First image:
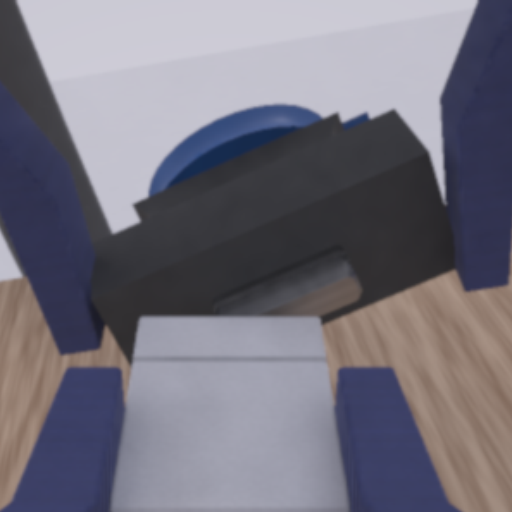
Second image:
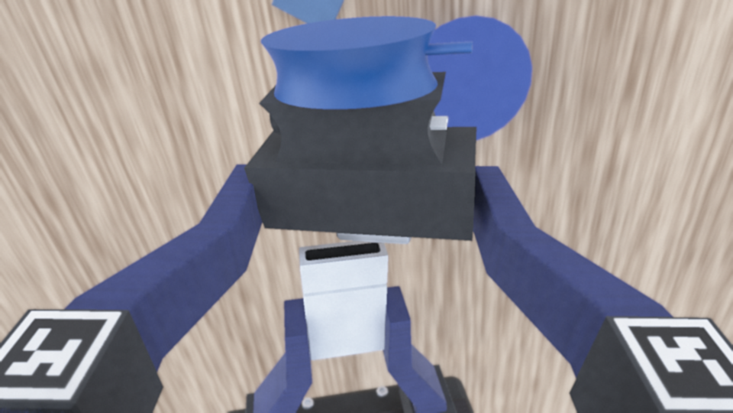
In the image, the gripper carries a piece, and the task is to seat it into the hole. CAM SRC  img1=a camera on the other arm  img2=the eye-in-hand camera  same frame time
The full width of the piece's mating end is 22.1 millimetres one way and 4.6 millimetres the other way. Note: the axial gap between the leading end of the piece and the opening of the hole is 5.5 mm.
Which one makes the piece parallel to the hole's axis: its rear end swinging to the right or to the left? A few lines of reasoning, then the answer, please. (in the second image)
Tip at (374, 236)
50 mm back along its center line: (350, 71)
If it were straight, that would be at (376, 65)
The difference has a component of 26.1 px to the left
At about 4.42 px/mm, that's 26.1 / 4.42 = 5.9 mm
Its rear end leans asin(5.9 / 50) = 7° that way, so its tip points to the right
Answer: right
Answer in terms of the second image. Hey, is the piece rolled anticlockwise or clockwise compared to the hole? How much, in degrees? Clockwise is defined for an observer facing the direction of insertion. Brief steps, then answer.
Across its tip, its midline runs from (339, 234) to (410, 239)
Matched to the hole, that would run from (338, 244) to (409, 229)
So it's rolled about 23° clockwise
Answer: 23 deg clockwise
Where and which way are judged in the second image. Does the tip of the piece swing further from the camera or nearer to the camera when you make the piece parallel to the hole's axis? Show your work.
Tip at (374, 236)
50 mm back along its center line: (350, 71)
If it were straight, that would be at (376, 65)
The difference has a component of 3.2 px nearer to the camera
At about 1.36 px/mm, that's 3.2 / 1.36 = 2.4 mm
Its rear end leans asin(2.4 / 50) = 3° that way, so its tip points further from the camera
Answer: nearer
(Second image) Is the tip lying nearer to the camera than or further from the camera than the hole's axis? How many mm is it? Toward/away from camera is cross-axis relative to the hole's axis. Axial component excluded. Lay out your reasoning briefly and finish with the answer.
The second image: tip at (374, 236), hole at (342, 251)
The first image: tip at (291, 314), hole at (229, 342)
Let g be the gap along the axis, d the offset away from the second image's camera, and s the offset to the right in the second image
s ≈ 9.3 mm
In the second image it looks 3.7 mm out along the axis: 0.76 g + 0.65 d - 0.03 s = 3.7
In the first image it looks 4.1 mm out along the axis: 0.49 g - 0.86 d + 0.13 s = 4.1
Solving: g = 5.5 mm, d = -0.3 mm
Answer: 0.3 mm nearer
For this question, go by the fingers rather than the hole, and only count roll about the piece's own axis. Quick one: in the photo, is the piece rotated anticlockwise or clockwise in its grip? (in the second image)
It's rotated clockwise in its grip.
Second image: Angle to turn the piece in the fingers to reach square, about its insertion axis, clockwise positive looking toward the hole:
-12°
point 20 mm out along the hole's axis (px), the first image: (229, 282)
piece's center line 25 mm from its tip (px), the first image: (265, 242)
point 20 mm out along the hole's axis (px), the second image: (340, 195)
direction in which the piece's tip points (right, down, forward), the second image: [0.12, 0.80, 0.59]
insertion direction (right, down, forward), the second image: [0.01, 0.83, 0.55]
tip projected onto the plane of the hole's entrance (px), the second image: (374, 251)
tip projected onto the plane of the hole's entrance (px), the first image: (293, 332)
